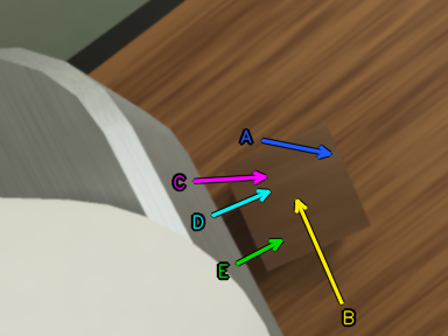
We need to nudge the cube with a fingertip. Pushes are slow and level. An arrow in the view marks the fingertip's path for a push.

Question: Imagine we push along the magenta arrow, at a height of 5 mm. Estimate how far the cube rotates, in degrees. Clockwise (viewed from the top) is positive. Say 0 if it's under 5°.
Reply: 16

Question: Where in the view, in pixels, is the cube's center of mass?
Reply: (296, 198)

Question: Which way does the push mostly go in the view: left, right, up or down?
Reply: right

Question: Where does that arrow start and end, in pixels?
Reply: From (194, 181) to (264, 176)
